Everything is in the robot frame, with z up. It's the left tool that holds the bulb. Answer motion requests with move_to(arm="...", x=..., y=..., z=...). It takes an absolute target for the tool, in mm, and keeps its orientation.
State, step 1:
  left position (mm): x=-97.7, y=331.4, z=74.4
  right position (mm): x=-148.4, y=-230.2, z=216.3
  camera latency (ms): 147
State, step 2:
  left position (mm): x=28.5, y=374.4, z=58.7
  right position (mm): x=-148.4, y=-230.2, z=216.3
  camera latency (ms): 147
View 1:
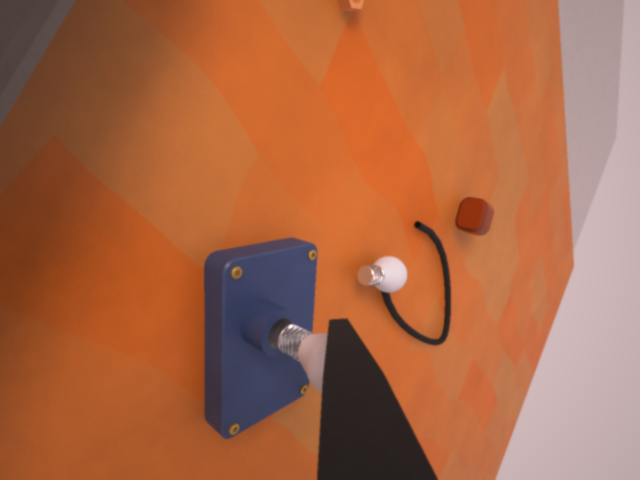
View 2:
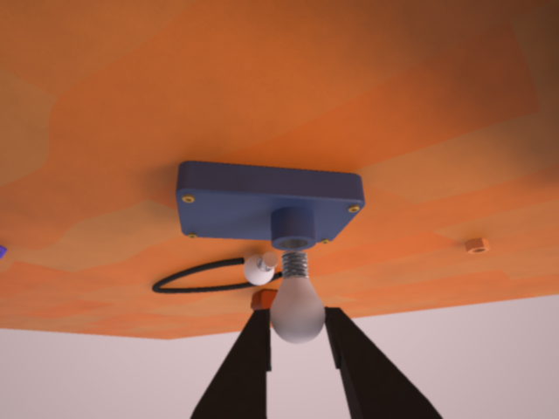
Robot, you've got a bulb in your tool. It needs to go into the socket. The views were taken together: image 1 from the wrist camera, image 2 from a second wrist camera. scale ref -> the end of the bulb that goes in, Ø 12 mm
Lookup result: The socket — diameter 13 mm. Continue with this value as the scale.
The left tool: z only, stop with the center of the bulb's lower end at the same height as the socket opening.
move_to(arm="left", x=28.5, y=374.4, z=53.8)
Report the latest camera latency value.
147 ms
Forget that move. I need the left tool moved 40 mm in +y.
move_to(arm="left", x=28.5, y=414.4, z=58.7)
